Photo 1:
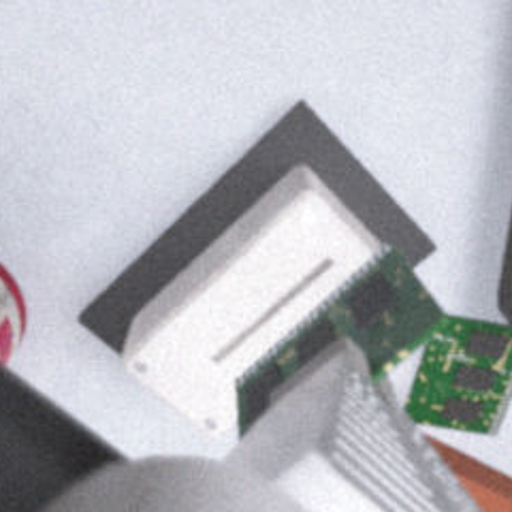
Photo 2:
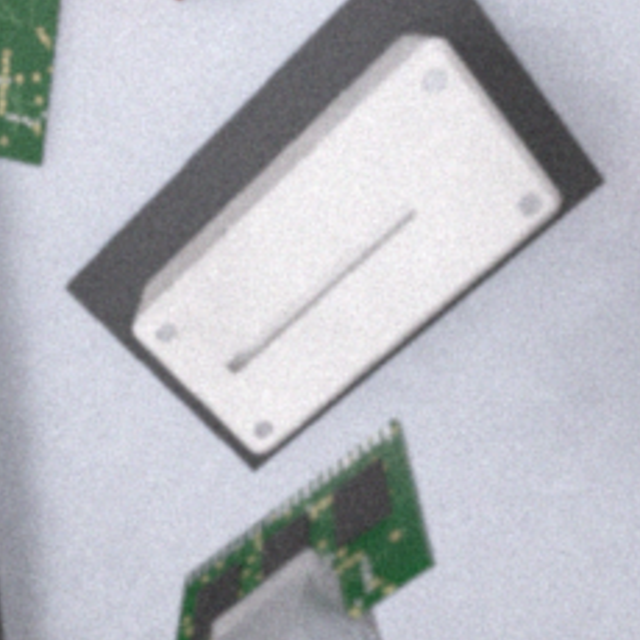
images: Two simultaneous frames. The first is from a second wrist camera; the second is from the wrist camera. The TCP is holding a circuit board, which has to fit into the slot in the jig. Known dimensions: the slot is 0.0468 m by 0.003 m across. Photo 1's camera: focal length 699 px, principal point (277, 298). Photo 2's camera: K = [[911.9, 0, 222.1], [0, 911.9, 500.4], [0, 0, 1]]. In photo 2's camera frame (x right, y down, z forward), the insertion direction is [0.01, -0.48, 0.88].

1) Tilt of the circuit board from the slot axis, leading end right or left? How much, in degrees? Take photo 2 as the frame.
right, 3°
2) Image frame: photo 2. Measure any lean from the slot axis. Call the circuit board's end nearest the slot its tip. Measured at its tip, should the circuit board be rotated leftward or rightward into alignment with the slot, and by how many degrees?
Leftward, 3°
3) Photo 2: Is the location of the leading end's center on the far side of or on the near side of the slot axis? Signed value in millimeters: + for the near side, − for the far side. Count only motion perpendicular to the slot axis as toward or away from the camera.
-20
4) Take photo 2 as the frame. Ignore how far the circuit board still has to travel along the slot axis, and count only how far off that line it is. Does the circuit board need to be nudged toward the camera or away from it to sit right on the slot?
Toward it
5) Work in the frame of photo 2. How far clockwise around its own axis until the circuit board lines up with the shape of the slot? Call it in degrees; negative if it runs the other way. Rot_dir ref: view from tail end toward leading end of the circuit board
0
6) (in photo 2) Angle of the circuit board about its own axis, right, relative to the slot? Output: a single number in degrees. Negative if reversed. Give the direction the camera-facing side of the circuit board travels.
0
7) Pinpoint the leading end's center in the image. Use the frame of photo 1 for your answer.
(311, 314)
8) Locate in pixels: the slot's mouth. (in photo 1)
(270, 312)
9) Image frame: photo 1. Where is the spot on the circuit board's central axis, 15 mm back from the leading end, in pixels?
(322, 345)
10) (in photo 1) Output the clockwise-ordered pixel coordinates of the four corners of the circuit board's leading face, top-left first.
(235, 378), (387, 241), (392, 246), (240, 382)
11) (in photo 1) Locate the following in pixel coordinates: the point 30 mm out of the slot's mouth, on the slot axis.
(273, 367)
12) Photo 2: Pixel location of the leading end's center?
(287, 503)
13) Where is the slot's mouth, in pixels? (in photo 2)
(318, 292)
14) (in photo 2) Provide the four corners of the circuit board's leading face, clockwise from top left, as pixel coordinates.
(186, 573), (393, 417), (399, 424), (193, 579)
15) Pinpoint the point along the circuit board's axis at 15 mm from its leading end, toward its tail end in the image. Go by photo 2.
(287, 555)
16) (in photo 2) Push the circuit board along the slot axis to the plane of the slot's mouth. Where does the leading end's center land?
(276, 398)
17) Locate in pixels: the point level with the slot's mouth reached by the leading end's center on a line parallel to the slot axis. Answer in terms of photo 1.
(297, 239)
